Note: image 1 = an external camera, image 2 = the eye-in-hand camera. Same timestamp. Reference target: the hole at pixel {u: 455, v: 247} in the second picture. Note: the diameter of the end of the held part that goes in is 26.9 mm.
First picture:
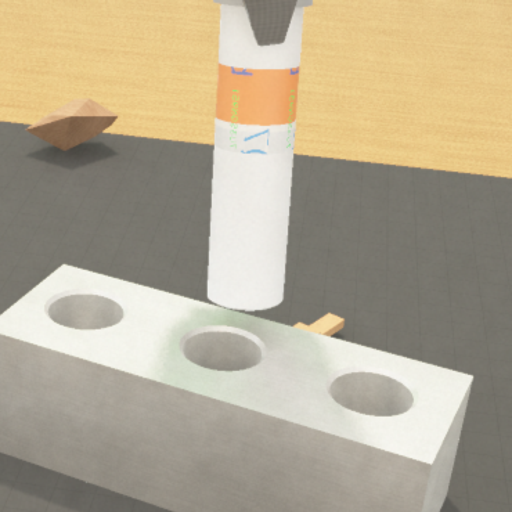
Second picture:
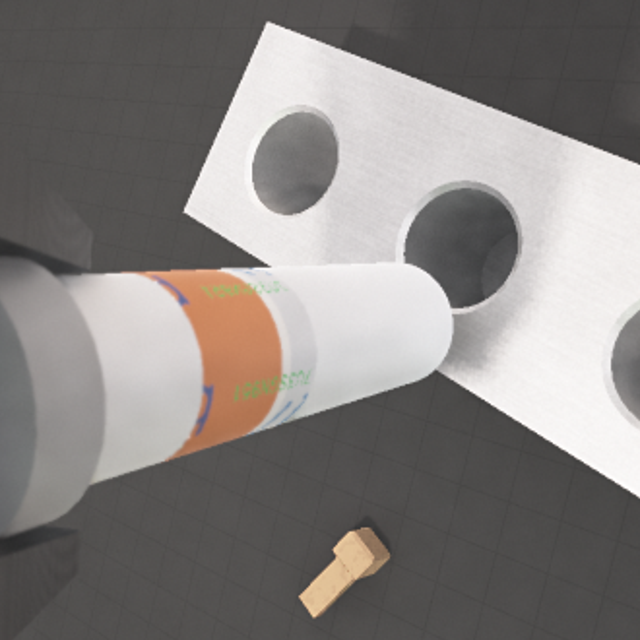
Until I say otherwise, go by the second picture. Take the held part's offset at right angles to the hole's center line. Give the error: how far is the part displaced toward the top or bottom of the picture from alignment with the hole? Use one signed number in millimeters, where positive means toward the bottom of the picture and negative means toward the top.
+19.9 mm
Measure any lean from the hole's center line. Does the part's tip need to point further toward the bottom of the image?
Yes
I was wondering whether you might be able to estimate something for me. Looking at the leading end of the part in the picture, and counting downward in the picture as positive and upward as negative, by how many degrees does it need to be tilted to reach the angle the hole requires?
+9.0°
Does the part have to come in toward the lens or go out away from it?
in
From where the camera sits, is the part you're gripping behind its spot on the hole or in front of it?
Behind
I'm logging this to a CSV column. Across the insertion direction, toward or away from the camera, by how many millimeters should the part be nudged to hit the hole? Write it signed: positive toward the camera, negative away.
3.3
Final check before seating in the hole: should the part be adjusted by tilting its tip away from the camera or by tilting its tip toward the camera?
It should be adjusted by tilting its tip 3.7° toward the camera.
